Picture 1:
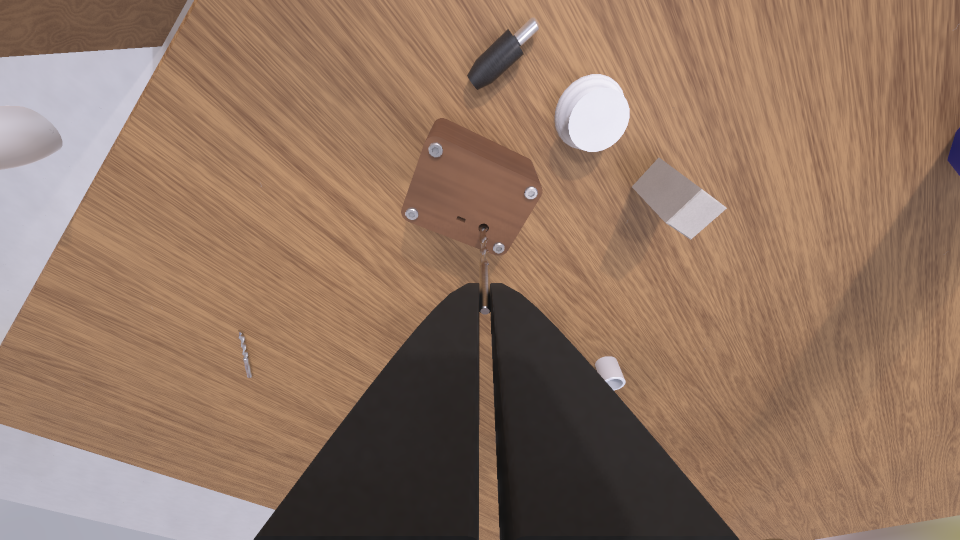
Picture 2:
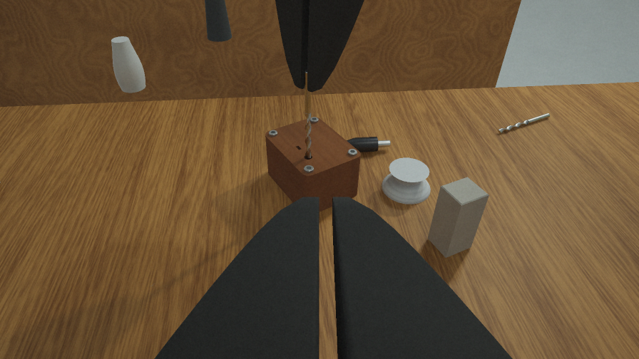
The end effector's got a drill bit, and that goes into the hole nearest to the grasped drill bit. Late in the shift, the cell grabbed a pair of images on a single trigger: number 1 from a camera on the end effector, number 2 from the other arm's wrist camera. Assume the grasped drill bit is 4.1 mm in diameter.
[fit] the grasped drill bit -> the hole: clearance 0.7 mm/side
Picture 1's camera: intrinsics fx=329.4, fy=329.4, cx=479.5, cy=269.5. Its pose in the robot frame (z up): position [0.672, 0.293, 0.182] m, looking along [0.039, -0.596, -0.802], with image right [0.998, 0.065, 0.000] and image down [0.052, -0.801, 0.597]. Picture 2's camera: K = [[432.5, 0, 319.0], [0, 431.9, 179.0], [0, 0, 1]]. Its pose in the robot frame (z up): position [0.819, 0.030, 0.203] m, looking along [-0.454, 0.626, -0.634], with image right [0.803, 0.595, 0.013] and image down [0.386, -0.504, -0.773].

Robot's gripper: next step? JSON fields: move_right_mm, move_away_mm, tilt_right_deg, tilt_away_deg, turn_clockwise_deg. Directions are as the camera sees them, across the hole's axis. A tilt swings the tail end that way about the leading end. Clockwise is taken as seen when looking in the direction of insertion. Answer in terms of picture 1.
{"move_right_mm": 0.0, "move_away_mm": 0.0, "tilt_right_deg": 0, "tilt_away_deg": 0, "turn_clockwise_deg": 0}
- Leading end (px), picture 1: [483, 228]
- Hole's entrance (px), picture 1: [483, 228]
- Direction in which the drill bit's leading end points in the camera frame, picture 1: [0.00, -0.60, 0.80]
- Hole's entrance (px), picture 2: [308, 157]
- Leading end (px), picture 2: [308, 156]
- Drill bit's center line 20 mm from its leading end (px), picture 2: [308, 131]
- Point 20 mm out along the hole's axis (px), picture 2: [308, 131]
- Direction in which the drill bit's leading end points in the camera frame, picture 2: [-0.01, 0.77, 0.63]
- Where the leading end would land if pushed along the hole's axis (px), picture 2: [308, 157]
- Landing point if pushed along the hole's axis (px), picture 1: [483, 228]
